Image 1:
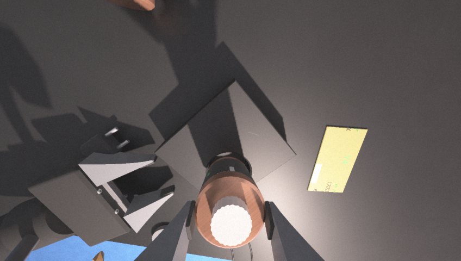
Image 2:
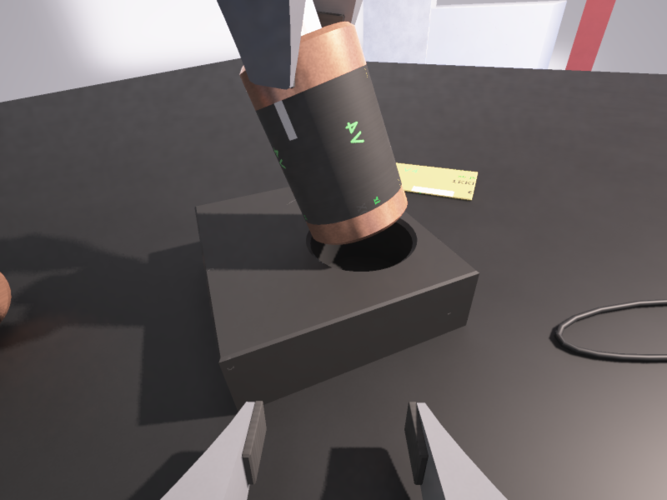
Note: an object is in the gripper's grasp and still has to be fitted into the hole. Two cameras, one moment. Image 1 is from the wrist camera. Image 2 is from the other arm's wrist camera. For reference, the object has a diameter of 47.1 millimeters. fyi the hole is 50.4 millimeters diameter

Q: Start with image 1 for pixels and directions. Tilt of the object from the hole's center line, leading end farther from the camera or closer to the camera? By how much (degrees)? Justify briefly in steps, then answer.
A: If it were straight, the object would be seen about 37° from end-on
It's seen about 17° from end-on
Its rear end leans 37 - 17 = 20° closer to the camera, so its leading end points farther from the camera
Answer: 20° farther

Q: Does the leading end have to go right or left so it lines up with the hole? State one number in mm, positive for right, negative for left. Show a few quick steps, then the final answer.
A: Leading end at (227,177), hole at (228,172)
Gap along the axis ≈ 10.1 mm
Pushed straight in, it lands at (227,172)
Its miss has a component of 1.0 px left
Scale that way ≈ 0.86 px/mm
Offset = 1.0 / 0.86 = 1.2 mm
Answer: +1.2
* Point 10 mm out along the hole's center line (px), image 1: (228,177)
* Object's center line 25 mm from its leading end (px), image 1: (228,185)
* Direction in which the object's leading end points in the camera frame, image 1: [-0.05, -0.01, 1.00]
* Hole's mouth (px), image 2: (360,236)
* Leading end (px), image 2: (359,220)
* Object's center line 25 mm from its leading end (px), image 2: (341,170)
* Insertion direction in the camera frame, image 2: [0.04, 0.81, 0.58]
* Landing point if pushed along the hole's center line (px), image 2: (359,237)
